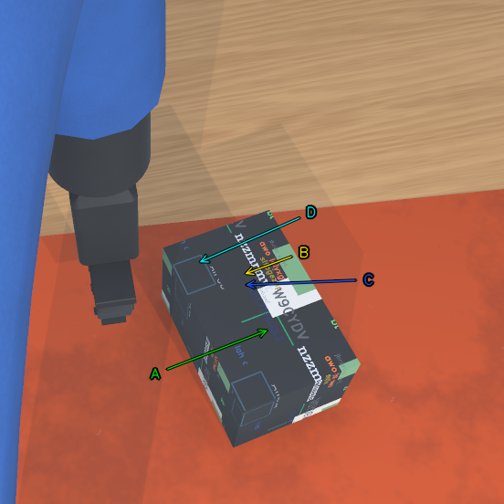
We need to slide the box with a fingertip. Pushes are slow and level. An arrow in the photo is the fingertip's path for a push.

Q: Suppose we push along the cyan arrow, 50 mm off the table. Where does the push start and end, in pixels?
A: From [299, 217] to [200, 261]

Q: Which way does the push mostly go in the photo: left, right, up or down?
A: left

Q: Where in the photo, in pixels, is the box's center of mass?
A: [251, 327]

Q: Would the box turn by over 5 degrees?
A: Yes.
